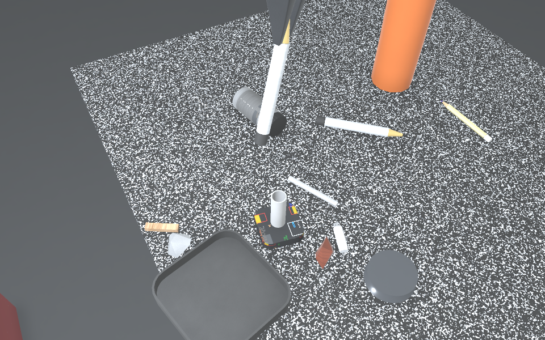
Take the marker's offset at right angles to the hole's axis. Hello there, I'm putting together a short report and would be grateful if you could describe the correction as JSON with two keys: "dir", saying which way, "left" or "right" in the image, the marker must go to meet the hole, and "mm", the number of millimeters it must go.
{"dir": "right", "mm": 21}
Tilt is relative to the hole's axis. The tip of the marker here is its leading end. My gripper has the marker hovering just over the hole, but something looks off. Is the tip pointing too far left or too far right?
Too far left.
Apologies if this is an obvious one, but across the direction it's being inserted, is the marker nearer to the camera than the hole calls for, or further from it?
further
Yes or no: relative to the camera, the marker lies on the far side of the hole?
Yes
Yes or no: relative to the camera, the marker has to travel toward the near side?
Yes
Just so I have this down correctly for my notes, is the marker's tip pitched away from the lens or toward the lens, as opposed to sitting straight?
Toward
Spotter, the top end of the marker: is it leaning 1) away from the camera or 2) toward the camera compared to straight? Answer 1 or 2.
1
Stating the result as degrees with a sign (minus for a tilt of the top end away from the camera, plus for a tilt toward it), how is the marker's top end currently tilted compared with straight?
-18°
